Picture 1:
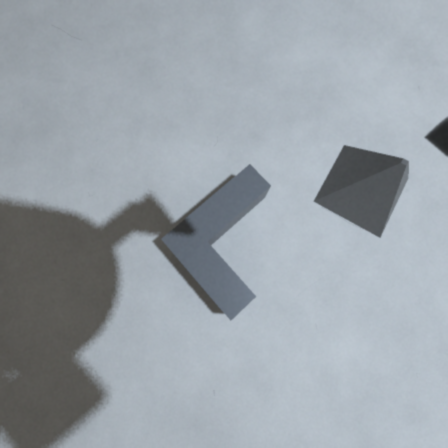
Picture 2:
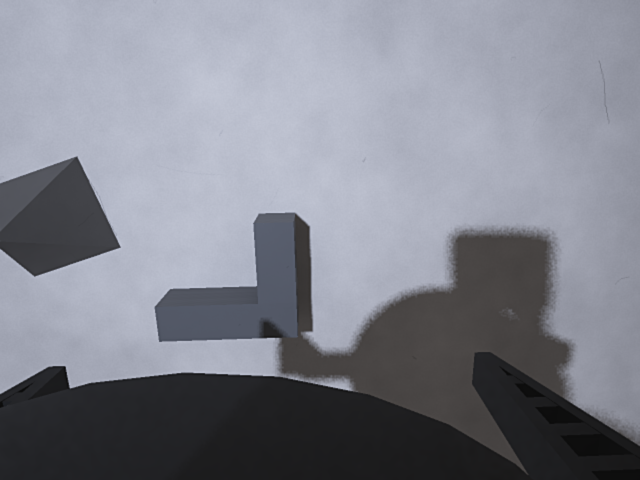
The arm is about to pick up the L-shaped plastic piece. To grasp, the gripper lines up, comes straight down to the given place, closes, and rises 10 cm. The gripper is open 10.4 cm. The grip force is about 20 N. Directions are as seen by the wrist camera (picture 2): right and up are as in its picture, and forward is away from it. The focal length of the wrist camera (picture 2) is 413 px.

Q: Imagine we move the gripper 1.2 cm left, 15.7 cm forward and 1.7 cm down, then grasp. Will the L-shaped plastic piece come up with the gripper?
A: No.
